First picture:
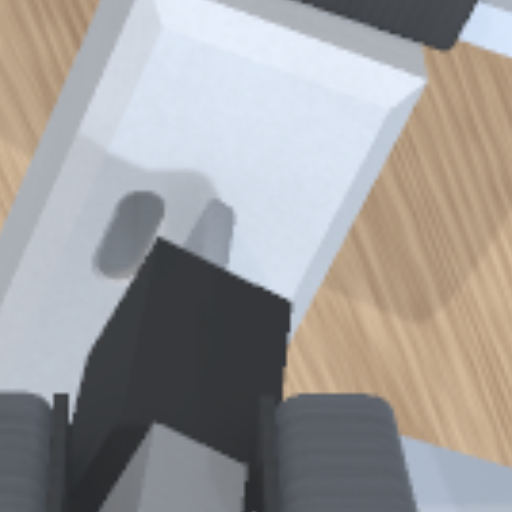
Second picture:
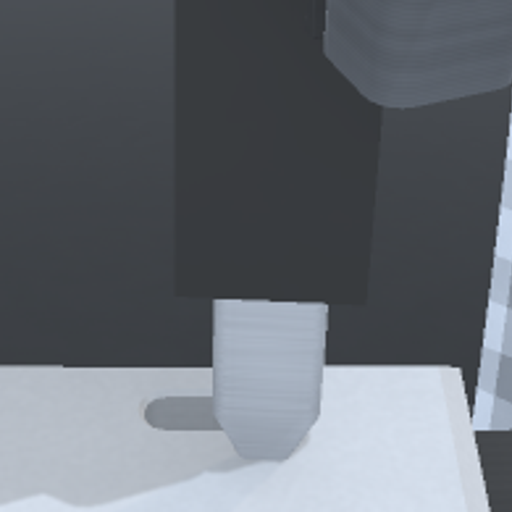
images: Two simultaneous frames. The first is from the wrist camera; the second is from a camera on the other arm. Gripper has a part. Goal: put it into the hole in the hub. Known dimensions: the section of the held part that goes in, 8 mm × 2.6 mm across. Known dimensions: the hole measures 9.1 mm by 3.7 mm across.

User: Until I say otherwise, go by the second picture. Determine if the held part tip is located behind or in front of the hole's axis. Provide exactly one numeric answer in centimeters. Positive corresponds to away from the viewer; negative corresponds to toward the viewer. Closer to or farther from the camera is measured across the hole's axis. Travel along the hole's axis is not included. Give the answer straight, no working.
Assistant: -0.49
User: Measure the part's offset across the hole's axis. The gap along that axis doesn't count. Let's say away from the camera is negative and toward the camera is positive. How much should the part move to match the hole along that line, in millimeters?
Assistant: -4.9 mm
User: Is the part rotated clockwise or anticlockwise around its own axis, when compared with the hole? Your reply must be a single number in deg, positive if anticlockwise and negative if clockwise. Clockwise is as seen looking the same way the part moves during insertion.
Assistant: -5
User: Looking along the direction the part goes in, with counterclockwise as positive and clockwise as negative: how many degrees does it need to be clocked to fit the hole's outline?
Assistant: 5°
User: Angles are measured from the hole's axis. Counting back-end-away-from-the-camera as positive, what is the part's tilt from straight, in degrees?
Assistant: 6 degrees
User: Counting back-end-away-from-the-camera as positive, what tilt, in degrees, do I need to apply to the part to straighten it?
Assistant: -6 degrees
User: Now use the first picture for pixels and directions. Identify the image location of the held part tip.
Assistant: [208, 216]
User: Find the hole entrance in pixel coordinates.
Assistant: [130, 239]
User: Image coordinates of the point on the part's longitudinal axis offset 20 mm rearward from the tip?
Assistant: [185, 345]
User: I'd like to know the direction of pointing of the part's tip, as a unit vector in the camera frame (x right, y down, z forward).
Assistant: [0.09, -0.52, 0.85]
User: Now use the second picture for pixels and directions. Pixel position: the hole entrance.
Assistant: [202, 409]
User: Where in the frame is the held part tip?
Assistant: [263, 454]
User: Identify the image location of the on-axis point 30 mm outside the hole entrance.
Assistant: [205, 76]
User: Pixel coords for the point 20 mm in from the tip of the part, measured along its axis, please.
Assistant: [274, 226]
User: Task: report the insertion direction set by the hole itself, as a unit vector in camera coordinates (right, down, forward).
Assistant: [0.00, 0.78, 0.63]
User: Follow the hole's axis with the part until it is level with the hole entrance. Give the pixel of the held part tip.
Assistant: [263, 456]
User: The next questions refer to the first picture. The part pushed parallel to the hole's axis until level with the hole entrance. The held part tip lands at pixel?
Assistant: [208, 215]
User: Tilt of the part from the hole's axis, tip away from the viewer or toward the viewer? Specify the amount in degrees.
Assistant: Away, 2°
